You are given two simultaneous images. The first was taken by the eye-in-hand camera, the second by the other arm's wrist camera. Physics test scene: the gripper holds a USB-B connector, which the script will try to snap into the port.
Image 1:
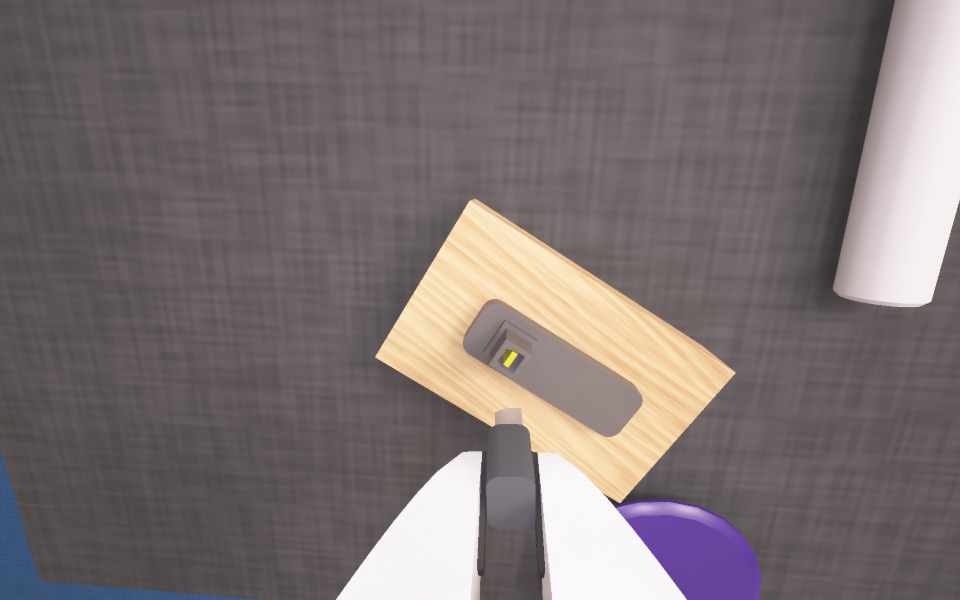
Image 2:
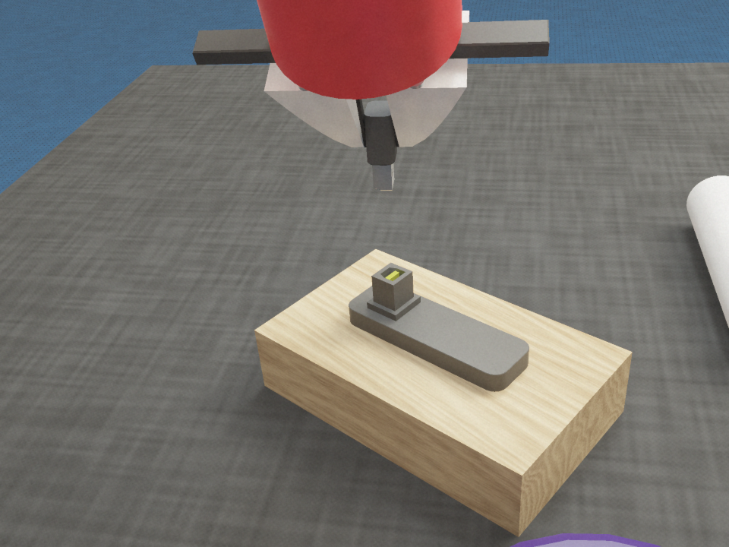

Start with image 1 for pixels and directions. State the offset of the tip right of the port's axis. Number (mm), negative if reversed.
-1
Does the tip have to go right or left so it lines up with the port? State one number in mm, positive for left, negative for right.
-1
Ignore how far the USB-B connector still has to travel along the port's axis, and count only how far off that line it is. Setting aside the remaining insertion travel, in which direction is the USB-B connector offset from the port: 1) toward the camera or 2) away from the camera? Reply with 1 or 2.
2
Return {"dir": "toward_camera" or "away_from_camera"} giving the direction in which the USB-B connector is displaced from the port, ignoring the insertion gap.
{"dir": "away_from_camera"}
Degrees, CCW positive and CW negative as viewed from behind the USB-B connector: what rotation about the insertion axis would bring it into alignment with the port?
-34°
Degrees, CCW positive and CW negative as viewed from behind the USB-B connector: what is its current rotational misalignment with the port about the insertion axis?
34°
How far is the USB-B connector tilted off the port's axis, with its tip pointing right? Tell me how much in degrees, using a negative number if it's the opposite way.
-1
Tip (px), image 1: (508, 420)
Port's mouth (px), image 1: (510, 360)
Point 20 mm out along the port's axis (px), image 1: (510, 384)
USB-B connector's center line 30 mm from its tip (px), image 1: (510, 498)
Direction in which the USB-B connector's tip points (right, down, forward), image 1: [0.05, -0.29, 0.96]
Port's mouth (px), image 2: (392, 273)
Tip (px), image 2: (383, 185)
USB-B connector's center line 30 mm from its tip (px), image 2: (380, 112)
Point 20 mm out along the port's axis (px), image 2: (389, 231)
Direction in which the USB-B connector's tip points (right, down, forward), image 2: [0.06, 0.81, 0.58]
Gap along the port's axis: 41 mm
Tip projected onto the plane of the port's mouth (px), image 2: (389, 274)
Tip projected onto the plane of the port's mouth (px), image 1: (507, 362)
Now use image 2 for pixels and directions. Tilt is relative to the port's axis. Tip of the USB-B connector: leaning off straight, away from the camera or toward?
Away
